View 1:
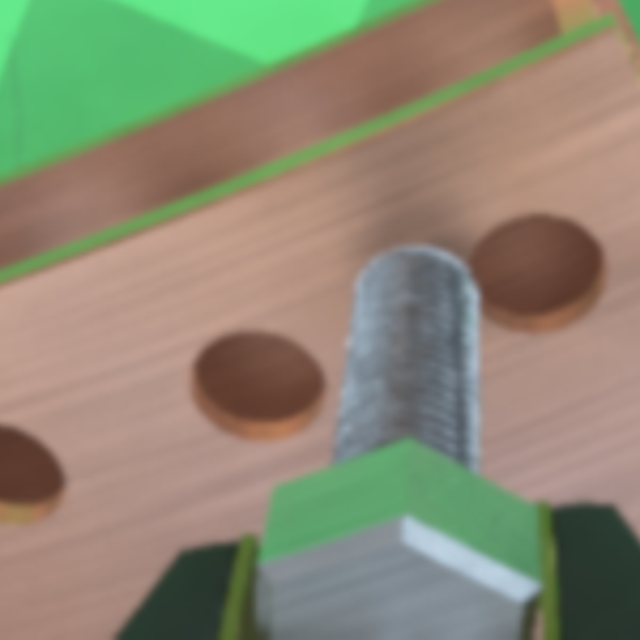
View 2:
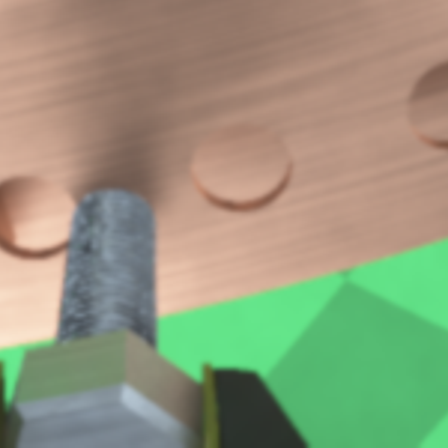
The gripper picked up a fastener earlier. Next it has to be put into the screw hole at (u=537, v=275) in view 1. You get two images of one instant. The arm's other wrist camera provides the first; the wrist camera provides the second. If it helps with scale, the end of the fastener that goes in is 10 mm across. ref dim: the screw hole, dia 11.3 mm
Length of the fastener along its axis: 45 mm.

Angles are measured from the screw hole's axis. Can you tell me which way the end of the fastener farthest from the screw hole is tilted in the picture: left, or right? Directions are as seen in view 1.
Left
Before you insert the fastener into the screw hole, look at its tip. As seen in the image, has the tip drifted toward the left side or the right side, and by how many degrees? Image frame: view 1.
The right side, 2 degrees
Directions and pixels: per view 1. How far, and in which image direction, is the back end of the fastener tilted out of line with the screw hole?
2° to the left
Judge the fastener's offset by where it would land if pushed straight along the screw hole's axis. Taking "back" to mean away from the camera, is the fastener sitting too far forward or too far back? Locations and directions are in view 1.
too far back
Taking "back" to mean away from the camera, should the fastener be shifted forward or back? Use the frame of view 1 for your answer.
forward
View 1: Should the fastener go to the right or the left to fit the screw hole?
It should go to the right.
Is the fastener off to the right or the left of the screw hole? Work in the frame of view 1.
It's off to the left.
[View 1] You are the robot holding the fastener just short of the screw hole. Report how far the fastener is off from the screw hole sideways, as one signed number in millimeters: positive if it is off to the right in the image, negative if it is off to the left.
-10 mm
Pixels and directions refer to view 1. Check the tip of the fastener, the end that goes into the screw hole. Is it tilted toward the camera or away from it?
Away from it
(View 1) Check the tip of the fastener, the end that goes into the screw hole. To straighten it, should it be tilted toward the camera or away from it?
Toward the camera
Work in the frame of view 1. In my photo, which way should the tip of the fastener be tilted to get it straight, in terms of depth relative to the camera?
Toward the camera
